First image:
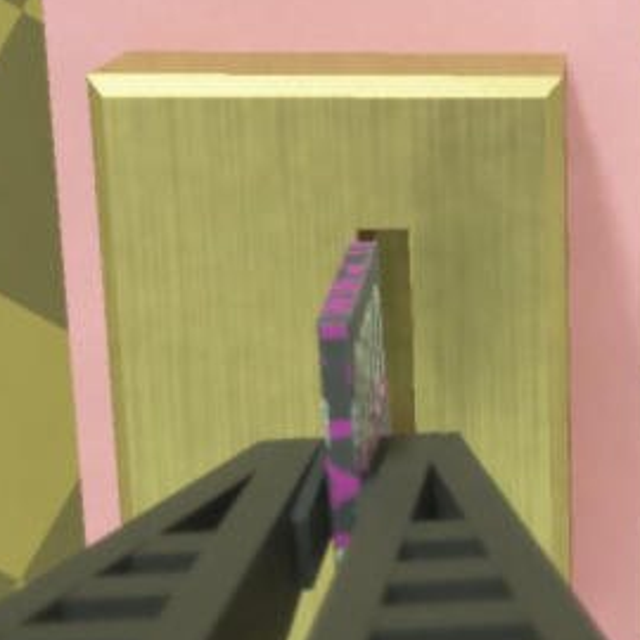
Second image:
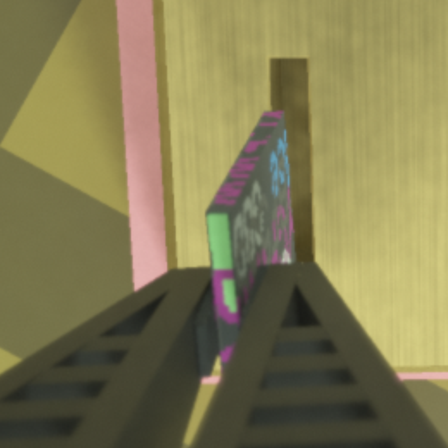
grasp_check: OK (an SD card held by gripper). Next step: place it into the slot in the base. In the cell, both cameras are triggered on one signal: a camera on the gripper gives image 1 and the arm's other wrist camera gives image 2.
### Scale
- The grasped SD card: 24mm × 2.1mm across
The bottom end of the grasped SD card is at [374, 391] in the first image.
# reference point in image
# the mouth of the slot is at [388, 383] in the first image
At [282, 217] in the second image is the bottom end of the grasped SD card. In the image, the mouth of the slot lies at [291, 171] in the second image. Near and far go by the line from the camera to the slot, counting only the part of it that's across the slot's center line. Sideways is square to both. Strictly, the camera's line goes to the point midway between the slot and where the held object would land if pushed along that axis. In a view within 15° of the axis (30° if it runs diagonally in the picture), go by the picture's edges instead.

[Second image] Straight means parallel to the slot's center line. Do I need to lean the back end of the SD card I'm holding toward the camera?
Yes.

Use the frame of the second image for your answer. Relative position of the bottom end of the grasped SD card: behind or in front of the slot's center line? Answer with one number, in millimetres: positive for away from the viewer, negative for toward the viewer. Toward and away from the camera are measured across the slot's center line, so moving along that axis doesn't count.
2.4

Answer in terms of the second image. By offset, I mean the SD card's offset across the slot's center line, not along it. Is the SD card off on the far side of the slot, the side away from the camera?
Yes

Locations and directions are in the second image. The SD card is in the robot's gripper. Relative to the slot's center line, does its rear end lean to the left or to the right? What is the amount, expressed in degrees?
Left, 1.9°

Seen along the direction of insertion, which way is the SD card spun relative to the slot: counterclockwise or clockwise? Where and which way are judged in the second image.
It's spun counterclockwise.

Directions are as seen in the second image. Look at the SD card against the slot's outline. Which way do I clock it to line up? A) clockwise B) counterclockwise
A
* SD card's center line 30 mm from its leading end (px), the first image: [349, 498]
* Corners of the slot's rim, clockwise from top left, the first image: [356, 230], [408, 230], [418, 529], [368, 529]
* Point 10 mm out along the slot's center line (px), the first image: [374, 419]
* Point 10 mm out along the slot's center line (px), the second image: [283, 194]
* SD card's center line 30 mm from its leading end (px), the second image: [233, 332]
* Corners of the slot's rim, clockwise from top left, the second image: [268, 58], [307, 58], [313, 279], [276, 279]
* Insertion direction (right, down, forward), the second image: [-0.09, -0.27, 0.96]
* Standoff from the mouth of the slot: 10.6 mm
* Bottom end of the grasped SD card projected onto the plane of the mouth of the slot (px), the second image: [291, 191]
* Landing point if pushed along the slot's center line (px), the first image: [388, 354]
